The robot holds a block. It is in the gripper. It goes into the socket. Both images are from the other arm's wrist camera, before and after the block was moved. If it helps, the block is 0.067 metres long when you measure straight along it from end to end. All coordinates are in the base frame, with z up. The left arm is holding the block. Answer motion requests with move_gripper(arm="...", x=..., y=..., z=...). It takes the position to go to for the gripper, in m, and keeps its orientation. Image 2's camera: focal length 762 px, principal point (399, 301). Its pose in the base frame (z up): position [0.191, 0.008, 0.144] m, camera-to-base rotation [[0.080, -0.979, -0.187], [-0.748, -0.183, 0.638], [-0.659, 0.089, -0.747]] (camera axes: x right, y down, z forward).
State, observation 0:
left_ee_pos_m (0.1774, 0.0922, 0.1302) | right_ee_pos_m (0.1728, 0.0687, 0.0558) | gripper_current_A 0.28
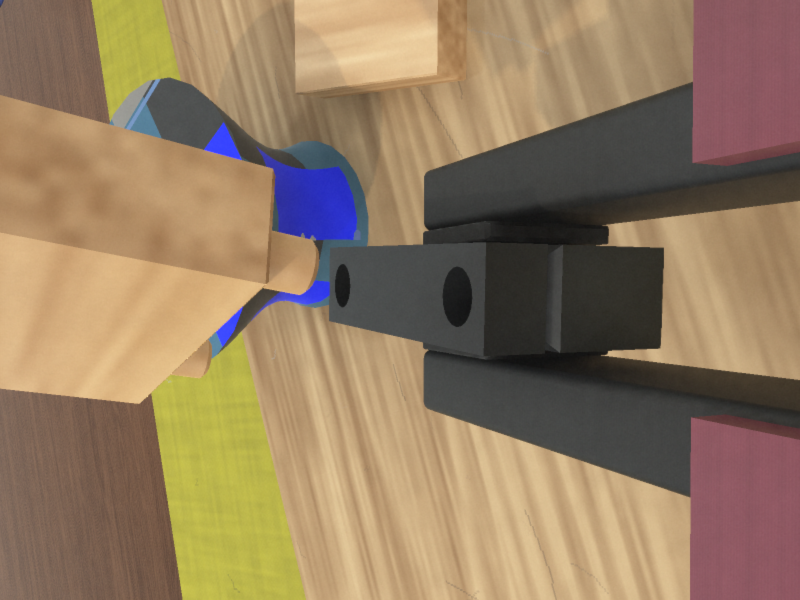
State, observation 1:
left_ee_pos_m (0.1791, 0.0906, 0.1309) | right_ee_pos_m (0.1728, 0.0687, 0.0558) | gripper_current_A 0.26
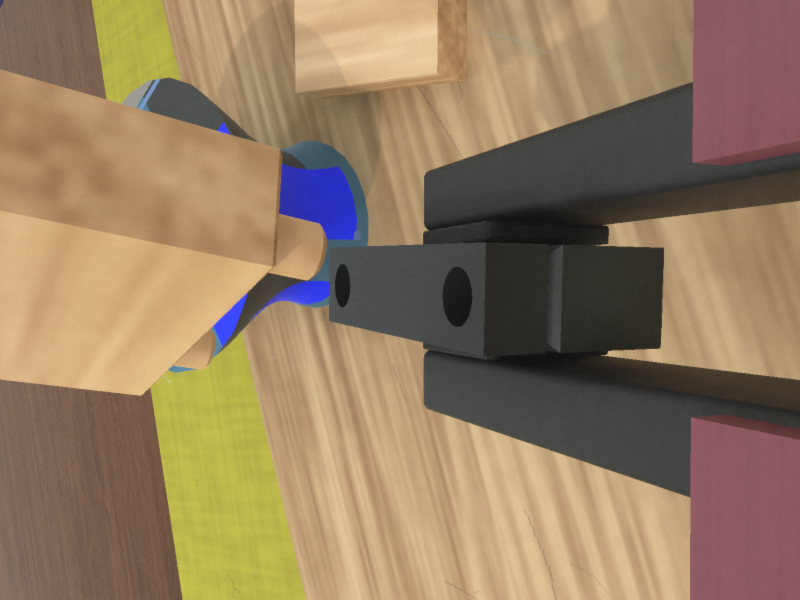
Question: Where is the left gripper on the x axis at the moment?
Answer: 0.1791 m
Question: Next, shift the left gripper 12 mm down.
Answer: move_gripper(arm="left", x=0.1791, y=0.0906, z=0.1189)
